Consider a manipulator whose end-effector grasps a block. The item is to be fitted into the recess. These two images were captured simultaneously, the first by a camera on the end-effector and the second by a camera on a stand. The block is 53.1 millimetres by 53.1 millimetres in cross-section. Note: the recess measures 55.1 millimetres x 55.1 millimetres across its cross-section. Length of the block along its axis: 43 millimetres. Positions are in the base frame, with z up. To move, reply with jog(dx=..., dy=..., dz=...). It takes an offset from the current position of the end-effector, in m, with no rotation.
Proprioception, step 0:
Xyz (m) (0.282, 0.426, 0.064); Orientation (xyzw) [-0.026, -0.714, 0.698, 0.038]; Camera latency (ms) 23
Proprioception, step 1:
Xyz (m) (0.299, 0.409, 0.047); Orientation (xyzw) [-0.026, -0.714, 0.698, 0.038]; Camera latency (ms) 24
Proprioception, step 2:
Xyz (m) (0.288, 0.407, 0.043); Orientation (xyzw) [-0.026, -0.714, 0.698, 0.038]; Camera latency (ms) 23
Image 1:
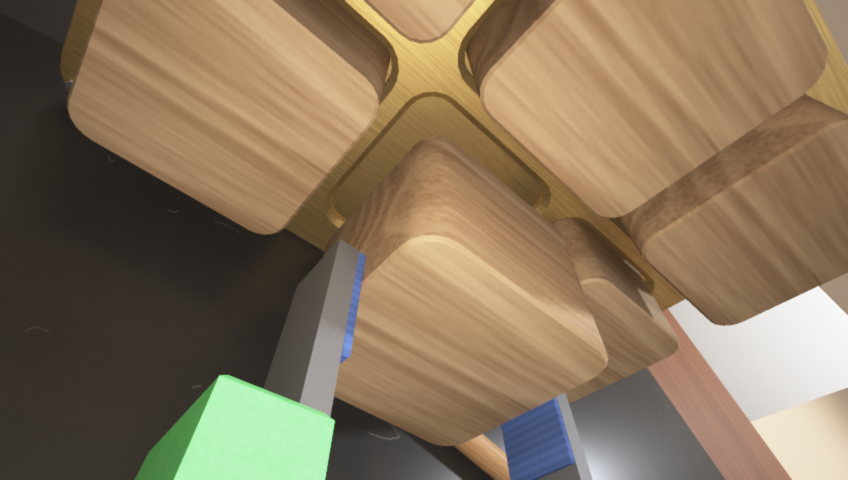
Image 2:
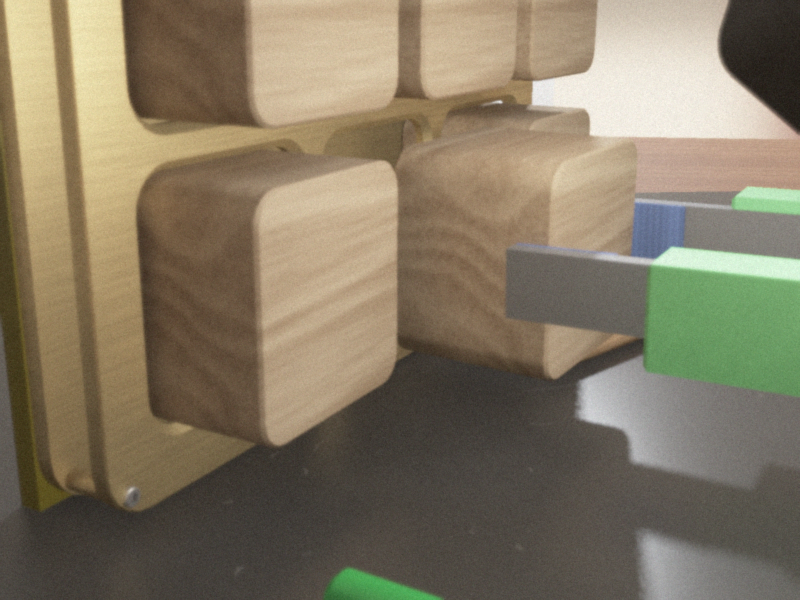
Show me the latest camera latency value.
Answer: 23 ms

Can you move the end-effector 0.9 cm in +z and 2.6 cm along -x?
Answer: jog(dx=-0.026, dy=0.000, dz=0.009)

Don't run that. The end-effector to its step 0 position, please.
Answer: jog(dx=-0.006, dy=0.019, dz=0.021)
